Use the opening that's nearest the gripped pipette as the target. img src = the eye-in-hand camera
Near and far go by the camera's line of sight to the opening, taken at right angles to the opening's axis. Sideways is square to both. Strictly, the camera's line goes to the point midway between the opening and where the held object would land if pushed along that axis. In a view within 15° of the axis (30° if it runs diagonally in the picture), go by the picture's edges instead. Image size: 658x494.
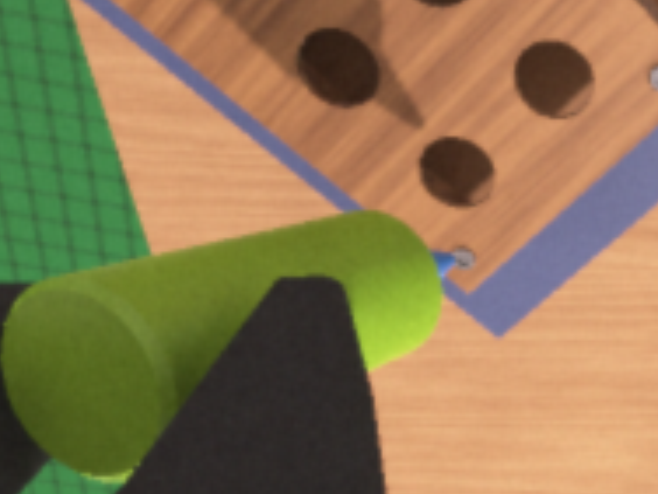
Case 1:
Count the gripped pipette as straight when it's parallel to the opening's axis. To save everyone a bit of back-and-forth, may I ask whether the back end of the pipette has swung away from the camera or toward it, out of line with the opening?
Toward

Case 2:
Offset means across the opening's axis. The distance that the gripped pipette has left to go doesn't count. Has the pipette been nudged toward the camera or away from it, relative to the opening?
Away from it

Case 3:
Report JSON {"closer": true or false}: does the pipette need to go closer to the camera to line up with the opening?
{"closer": true}

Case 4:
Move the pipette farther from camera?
No

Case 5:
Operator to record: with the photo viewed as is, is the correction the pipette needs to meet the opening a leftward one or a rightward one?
Leftward

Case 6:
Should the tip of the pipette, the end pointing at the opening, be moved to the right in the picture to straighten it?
No

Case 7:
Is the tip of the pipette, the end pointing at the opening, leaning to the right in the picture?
Yes

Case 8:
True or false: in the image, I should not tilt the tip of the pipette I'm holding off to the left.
False
